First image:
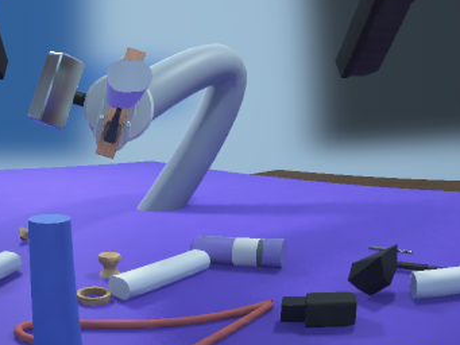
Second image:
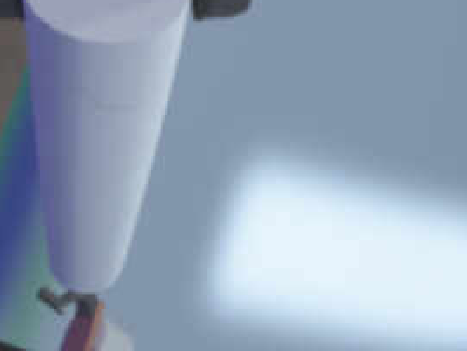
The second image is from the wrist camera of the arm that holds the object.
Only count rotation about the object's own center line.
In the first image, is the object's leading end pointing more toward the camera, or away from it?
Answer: toward
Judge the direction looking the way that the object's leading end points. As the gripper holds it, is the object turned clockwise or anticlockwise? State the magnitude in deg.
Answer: clockwise, 18°
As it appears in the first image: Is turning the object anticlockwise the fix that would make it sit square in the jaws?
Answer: no
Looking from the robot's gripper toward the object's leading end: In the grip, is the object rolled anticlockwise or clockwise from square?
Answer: clockwise
